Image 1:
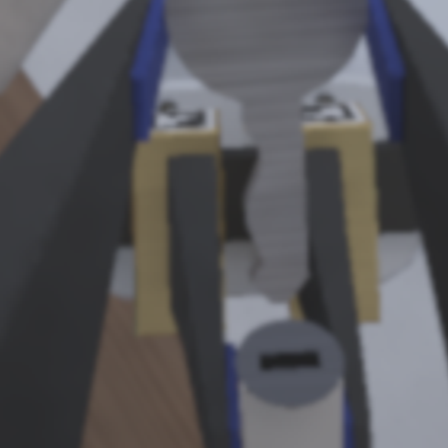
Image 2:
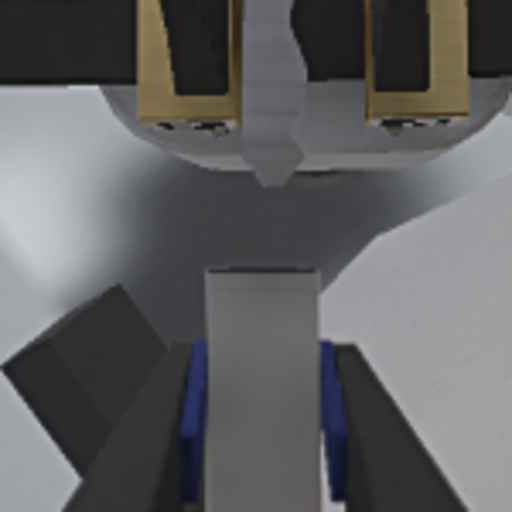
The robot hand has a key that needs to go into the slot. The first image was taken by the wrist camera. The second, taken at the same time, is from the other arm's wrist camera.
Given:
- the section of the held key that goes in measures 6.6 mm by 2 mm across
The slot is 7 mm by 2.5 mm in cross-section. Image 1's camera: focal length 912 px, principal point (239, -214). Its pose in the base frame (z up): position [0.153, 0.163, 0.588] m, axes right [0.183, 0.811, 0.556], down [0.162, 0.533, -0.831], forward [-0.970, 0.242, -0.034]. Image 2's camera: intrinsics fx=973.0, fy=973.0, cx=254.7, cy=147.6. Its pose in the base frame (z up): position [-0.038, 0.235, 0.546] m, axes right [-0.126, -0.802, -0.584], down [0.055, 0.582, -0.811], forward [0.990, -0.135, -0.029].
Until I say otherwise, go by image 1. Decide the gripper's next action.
Tilt the key's rear end 3° to the near side, pivoting on its tip. Turn it 3° clockwise, as seen from its rear end. Shift the key 1.2 mm right. Then push it straight in.
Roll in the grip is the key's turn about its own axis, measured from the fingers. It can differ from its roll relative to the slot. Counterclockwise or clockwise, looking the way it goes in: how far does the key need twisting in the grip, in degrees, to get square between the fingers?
clockwise, 8 degrees
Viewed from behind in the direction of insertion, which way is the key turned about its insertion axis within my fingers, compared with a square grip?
Anticlockwise
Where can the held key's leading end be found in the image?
(278, 297)
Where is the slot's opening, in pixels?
(289, 360)
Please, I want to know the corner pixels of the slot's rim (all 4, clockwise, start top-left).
(258, 354), (318, 350), (321, 367), (260, 371)
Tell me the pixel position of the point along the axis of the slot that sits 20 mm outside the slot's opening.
(288, 205)
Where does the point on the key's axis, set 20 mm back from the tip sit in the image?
(272, 132)
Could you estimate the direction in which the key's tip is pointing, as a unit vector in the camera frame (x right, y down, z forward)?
[0.04, 0.99, 0.14]
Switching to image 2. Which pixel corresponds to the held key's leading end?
(273, 185)
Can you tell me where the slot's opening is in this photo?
(262, 267)
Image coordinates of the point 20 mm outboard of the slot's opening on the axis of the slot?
(260, 75)
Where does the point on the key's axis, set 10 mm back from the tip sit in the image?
(274, 89)
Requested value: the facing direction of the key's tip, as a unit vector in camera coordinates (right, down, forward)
[-0.01, 1.00, -0.02]
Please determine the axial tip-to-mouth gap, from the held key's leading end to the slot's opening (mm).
8.5
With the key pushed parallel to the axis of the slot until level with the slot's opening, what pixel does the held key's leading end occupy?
(273, 267)
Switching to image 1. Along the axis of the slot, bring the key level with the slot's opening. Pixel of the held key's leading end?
(279, 362)
